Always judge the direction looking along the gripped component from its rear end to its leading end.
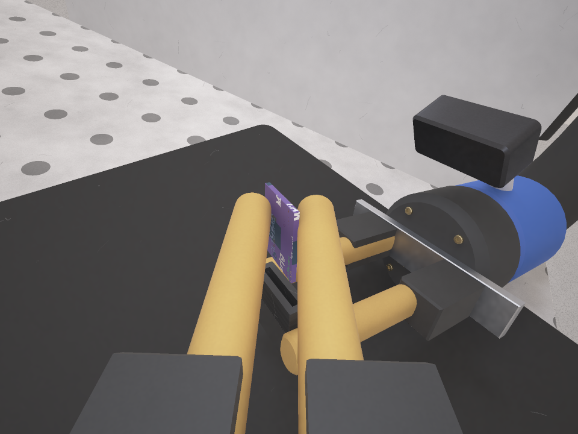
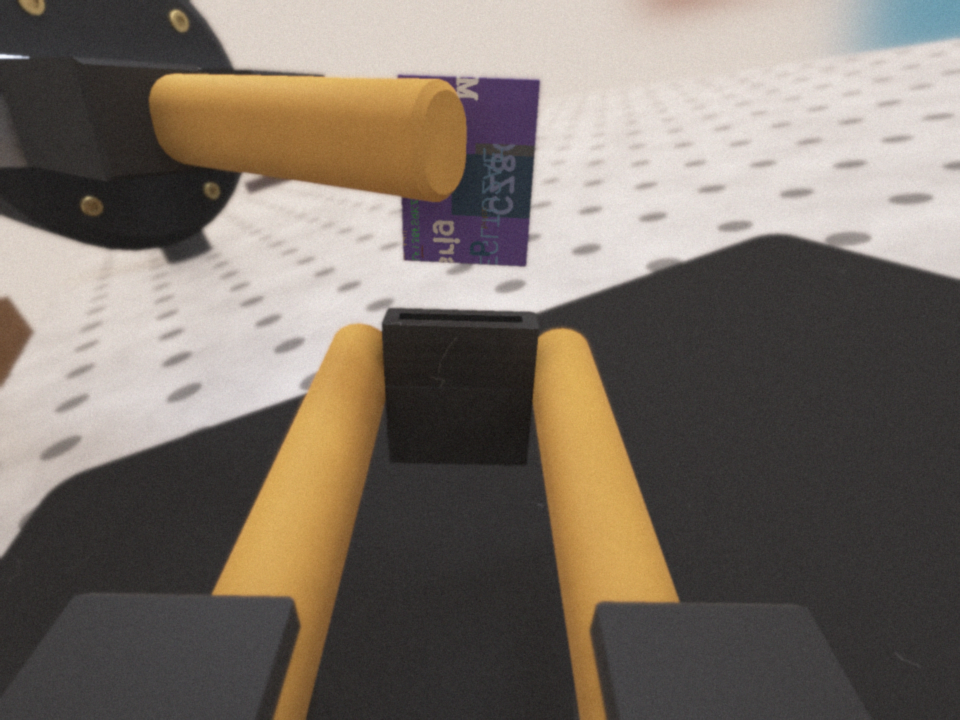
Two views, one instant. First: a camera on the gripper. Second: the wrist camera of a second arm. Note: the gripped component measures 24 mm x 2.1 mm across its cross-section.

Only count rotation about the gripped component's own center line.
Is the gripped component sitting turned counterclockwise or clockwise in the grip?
Counterclockwise
